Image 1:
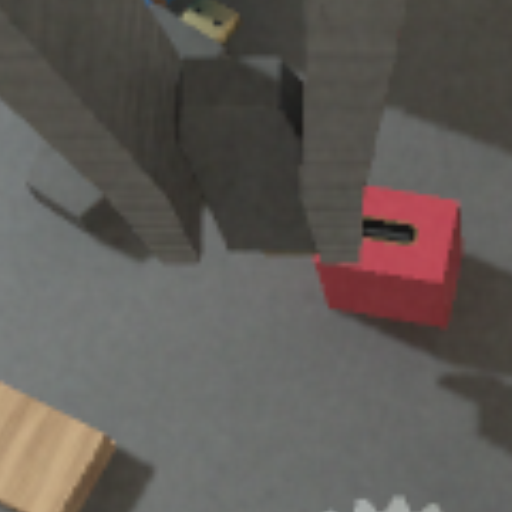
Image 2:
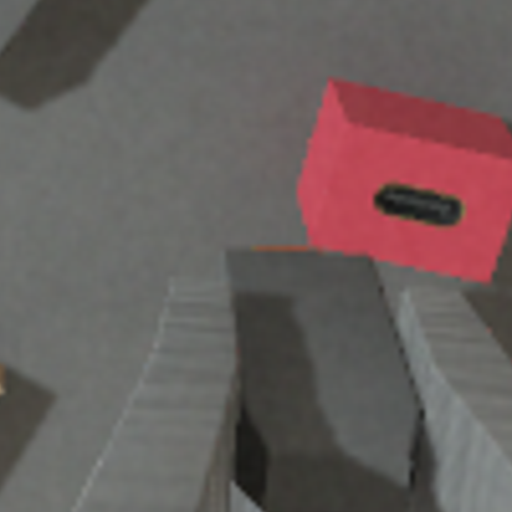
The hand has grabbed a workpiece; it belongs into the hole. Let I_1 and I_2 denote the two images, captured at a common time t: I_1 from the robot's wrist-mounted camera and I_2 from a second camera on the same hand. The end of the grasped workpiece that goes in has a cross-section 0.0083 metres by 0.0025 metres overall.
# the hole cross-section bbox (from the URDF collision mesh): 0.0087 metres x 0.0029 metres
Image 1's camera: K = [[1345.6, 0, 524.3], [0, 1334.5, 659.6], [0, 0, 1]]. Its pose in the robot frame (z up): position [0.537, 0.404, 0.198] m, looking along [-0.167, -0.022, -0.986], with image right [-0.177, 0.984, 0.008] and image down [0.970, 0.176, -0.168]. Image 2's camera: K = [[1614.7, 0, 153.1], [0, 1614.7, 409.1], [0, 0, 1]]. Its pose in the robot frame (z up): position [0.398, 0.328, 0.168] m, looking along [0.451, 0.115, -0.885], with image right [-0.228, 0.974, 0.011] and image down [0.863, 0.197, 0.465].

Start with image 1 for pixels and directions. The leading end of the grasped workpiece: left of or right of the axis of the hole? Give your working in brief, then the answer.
Tip at [289, 248], hole at [386, 230]
Gap along the axis ≈ 3.6 mm
Pushed straight in, it lands at [293, 260]
Its miss has a component of 97.4 px left
Scale that way ≈ 6.91 px/mm
Offset = 97.4 / 6.91 = 14.1 mm
So: left

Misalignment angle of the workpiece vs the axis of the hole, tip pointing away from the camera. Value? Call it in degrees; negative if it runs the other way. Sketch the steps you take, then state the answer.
If it were straight, the workpiece would be seen about 28° from end-on
It's seen about 26° from end-on
Its rear end leans 28 - 26 = 2° toward the camera, so its tip points away from the camera
So: 2

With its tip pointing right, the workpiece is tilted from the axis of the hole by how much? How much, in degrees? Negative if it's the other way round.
0

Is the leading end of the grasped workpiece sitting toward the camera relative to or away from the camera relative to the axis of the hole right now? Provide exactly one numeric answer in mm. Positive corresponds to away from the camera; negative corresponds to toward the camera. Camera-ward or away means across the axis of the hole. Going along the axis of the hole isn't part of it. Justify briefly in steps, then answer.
Image 1: tip at [289, 248], hole at [386, 230]
Image 2: tip at [285, 256], hole at [419, 205]
Let g be the gap along the axis, d the offset away from image 1's camera, and s the offset to the right in image 1
s ≈ -14.1 mm
In image 1 it looks -0.1 mm out along the axis: 0.47 g + 0.88 d + 0.06 s = -0.1
In image 2 it looks -0.8 mm out along the axis: 0.39 g - 0.9 d + 0.22 s = -0.8
Solving: g = 3.5 mm, d = -1.0 mm
So: -1.0

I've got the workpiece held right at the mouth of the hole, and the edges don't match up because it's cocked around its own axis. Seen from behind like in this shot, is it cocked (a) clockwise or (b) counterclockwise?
b

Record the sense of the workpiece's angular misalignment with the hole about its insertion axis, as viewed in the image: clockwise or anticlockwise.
anticlockwise

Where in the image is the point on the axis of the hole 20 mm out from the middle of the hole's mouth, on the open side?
[372, 157]

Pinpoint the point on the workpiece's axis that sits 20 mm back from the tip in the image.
[265, 180]

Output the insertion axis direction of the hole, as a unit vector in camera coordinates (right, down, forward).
[-0.01, 0.17, 0.99]

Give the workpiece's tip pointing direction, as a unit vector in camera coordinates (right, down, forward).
[-0.02, 0.13, 0.99]

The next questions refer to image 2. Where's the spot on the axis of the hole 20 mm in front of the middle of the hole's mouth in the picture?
[454, 284]

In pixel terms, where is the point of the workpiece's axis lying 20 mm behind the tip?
[306, 350]

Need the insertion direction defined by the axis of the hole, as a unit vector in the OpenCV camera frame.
[-0.01, -0.47, 0.89]

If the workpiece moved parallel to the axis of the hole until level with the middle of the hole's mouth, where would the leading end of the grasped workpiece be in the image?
[282, 243]
